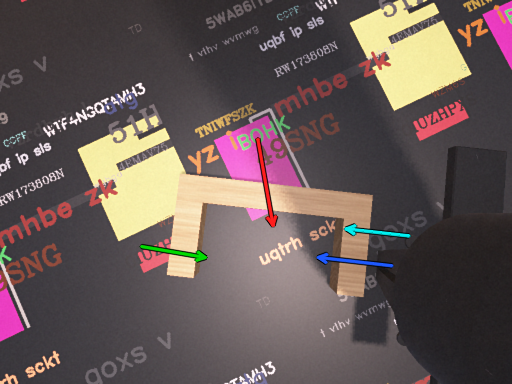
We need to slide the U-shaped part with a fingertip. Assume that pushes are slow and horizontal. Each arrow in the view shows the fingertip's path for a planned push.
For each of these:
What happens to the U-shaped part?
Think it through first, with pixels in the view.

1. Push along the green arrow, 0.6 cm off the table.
Center of mass: (271, 218)
Path: (141, 246) to (205, 257)
Looking along the push, its line passes 2.7 cm right of the center of mass.
Pushing on the right turns it counterclockwise.
Answer: It slides, and turns counterclockwise by about 10° (seen from above).
